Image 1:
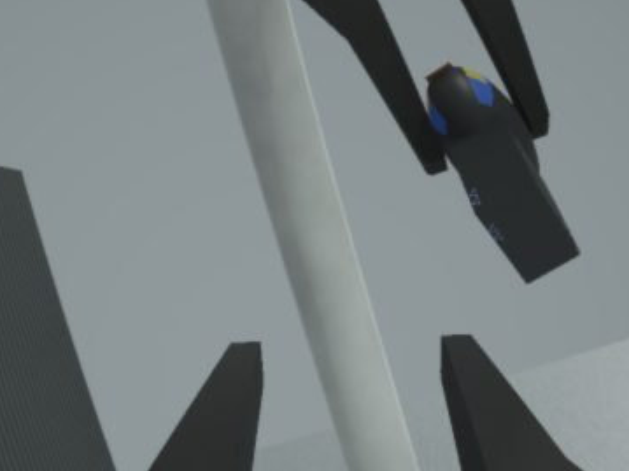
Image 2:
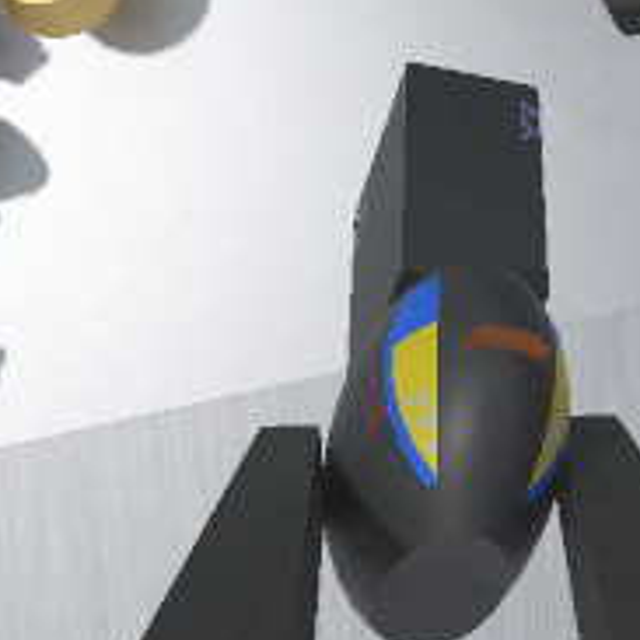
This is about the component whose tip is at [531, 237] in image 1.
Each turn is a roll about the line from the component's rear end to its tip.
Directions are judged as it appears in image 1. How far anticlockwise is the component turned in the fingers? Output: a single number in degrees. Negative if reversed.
16
